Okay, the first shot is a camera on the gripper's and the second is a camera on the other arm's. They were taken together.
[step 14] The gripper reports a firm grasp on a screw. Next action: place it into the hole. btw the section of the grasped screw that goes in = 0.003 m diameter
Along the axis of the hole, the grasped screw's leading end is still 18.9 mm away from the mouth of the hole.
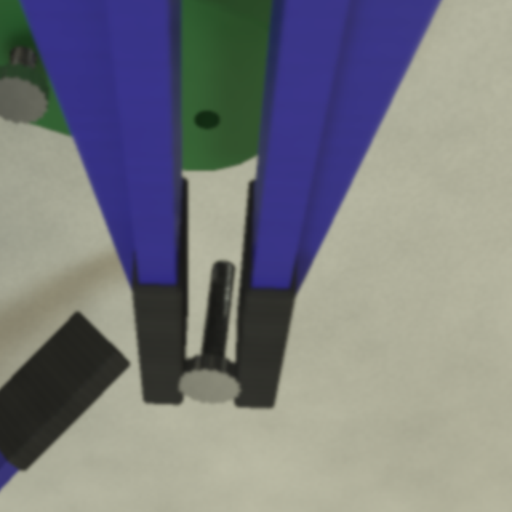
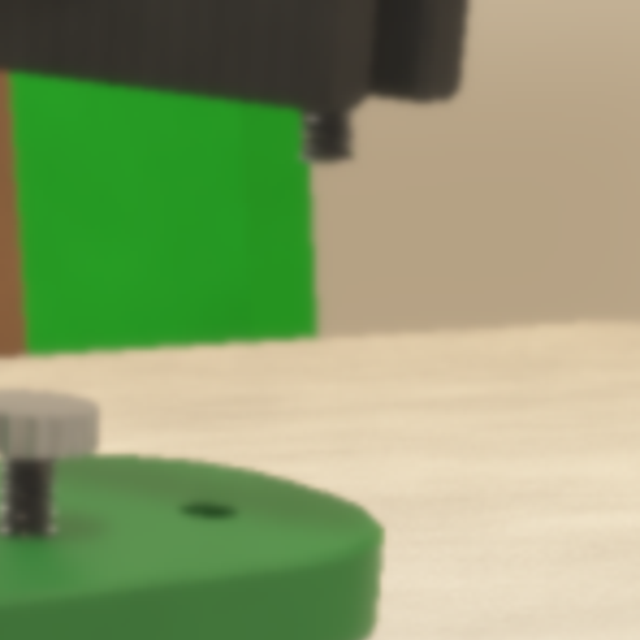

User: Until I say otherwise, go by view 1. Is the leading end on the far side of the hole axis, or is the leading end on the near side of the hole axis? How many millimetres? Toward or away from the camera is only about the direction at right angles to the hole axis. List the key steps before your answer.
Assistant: View 1: leading end at (223, 267), hole at (207, 119)
View 2: leading end at (328, 160), hole at (208, 511)
Let g be the gap along the axis, d the offset away from view 1's camera, and s the offset to the right in view 1
s ≈ 2.9 mm
In view 1 it looks 16.7 mm out along the axis: 0.73 g + 0.68 d - 0.01 s = 16.7
In view 2 it looks 18.5 mm out along the axis: 0.97 g - 0.11 d + 0.19 s = 18.5
Solving: g = 19.0 mm, d = 4.2 mm
Answer: Far side, 4.2 mm
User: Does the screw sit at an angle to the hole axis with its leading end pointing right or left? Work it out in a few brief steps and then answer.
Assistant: Leading end at (223, 267)
10 mm back along its center line: (215, 334)
If it were straight, that would be at (221, 338)
The difference has a component of 5.8 px left
At about 8.58 px/mm, that's 5.8 / 8.58 = 0.7 mm
Its tail end leans asin(0.7 / 10) = 4° that way, so its leading end points right
Answer: Right
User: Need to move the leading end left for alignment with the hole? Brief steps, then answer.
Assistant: Leading end at (223, 267), hole at (207, 119)
Gap along the axis ≈ 18.9 mm
Pushed straight in, it lands at (228, 144)
Its miss has a component of 23.0 px right
Scale that way ≈ 7.88 px/mm
Offset = 23.0 / 7.88 = 2.9 mm
Answer: Yes
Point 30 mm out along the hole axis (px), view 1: (196, 326)
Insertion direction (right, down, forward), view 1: [0.06, -0.92, 0.40]
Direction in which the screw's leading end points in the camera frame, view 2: [0.04, 0.93, 0.36]
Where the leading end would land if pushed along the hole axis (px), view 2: (303, 515)
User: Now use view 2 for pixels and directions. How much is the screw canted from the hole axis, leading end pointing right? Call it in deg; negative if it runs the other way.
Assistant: +6
